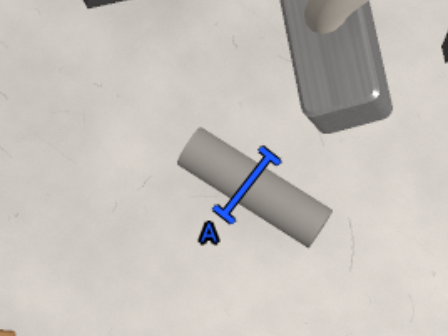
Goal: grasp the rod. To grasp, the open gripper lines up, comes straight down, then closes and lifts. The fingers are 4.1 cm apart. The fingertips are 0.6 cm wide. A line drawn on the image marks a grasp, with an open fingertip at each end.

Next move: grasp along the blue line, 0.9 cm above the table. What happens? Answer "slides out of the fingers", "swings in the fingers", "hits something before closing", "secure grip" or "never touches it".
secure grip
